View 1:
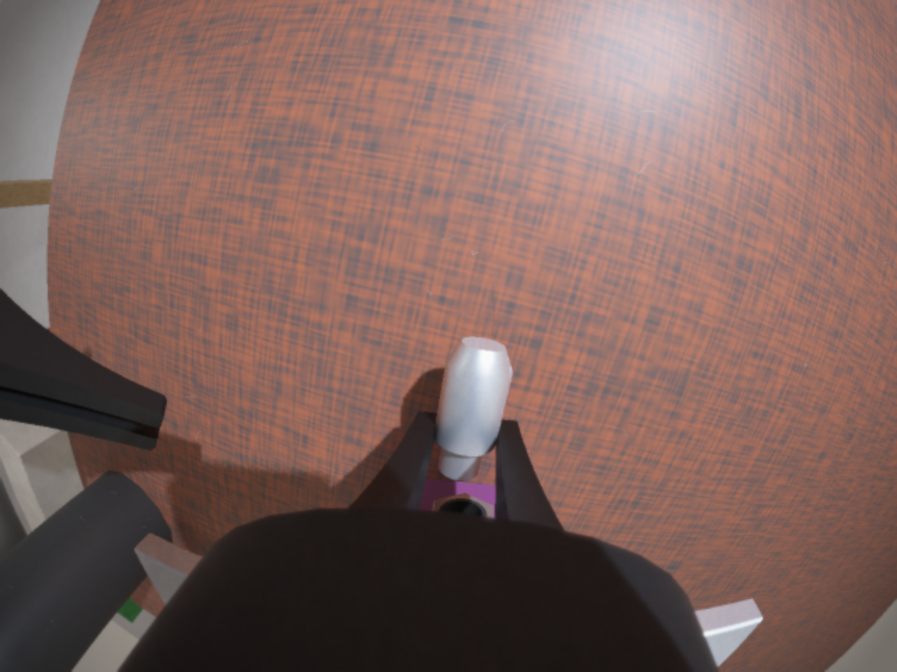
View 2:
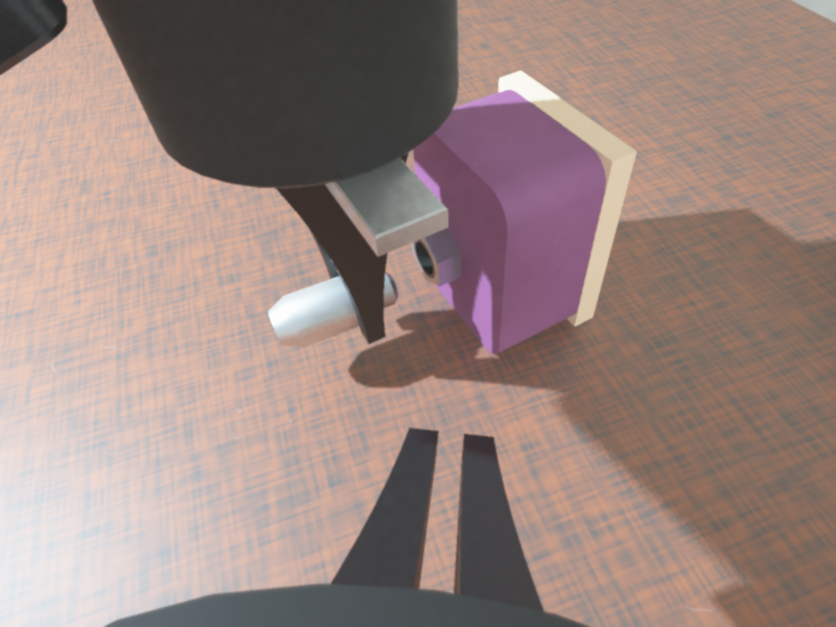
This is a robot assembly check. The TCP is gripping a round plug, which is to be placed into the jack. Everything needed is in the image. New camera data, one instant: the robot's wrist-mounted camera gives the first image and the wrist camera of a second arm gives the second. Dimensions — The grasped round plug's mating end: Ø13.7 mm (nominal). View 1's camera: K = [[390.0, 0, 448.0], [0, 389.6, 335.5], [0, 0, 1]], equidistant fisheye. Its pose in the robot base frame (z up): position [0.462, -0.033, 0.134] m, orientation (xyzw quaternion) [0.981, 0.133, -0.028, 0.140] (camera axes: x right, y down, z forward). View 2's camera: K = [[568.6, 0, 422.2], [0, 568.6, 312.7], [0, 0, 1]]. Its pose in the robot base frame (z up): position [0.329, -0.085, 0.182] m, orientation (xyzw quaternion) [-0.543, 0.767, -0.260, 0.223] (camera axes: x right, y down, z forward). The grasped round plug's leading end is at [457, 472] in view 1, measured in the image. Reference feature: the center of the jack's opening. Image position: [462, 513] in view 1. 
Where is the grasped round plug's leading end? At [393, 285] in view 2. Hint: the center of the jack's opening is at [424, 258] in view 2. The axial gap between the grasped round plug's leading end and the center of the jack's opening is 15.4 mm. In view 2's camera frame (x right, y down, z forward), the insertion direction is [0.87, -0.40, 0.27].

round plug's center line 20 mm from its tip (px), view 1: [467, 422]
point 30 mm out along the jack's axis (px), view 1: [471, 443]
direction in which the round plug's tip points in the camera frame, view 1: [-0.16, 0.95, 0.28]
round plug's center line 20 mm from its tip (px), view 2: [343, 303]
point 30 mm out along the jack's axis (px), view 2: [353, 288]
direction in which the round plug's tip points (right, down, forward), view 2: [0.91, -0.35, 0.22]
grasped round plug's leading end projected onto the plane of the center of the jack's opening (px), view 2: [429, 269]
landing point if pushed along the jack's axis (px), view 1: [453, 506]

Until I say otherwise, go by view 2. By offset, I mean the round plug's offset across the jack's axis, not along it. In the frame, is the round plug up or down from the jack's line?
It's down from the line in the frame.

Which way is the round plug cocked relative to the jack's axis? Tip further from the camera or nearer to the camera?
nearer

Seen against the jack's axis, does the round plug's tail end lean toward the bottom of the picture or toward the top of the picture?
up

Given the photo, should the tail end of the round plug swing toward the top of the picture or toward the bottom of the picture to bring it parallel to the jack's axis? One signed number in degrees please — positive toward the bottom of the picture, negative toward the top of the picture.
3.7
